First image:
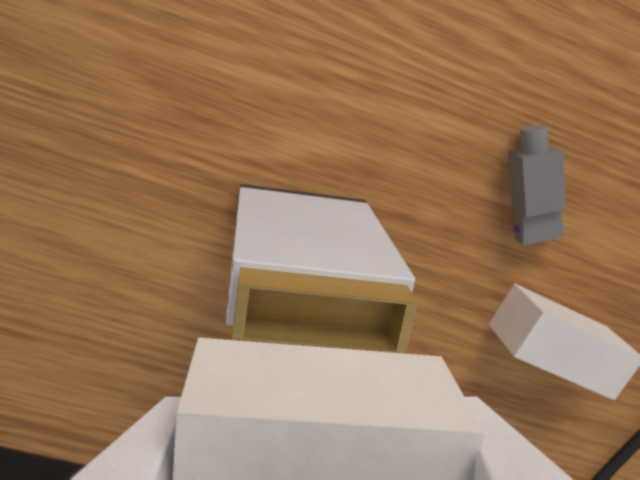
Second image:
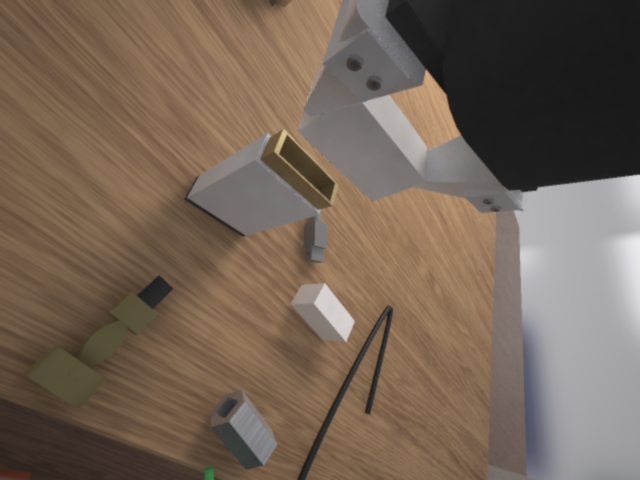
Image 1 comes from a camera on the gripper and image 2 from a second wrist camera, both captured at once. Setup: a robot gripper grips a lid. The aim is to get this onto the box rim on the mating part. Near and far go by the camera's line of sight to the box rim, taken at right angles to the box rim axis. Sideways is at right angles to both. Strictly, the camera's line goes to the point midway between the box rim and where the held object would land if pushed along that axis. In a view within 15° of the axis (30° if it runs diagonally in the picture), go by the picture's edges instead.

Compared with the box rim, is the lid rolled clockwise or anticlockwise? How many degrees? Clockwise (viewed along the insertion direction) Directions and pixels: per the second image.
2° anticlockwise

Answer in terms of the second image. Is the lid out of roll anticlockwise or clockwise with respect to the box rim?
Anticlockwise

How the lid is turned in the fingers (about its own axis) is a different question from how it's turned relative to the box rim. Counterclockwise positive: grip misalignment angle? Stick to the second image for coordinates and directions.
-7°

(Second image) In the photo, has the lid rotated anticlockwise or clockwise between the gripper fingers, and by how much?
It has rotated 7° clockwise between the fingers.

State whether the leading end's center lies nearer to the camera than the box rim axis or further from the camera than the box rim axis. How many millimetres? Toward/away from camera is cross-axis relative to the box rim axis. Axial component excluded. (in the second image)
6.4 mm nearer
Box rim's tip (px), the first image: (325, 321)
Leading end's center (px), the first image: (316, 391)
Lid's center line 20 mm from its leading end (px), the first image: (322, 443)
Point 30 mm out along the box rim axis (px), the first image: (339, 380)
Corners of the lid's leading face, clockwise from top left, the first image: (198, 337), (441, 356), (424, 442), (192, 427)
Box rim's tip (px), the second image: (309, 169)
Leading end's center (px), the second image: (342, 153)
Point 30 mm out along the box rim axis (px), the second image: (351, 151)
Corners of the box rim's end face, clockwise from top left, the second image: (283, 128), (338, 184), (332, 205), (274, 151)
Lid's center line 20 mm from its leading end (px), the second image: (375, 135)
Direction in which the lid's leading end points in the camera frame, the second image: [-0.72, 0.21, 0.66]
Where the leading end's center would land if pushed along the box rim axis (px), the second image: (302, 170)
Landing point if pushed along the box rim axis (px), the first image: (306, 334)

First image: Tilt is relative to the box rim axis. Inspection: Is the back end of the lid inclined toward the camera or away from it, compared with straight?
The back end is inclined 3° toward the camera.

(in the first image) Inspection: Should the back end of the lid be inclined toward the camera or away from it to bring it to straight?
The back end should be inclined 3° away from the camera.
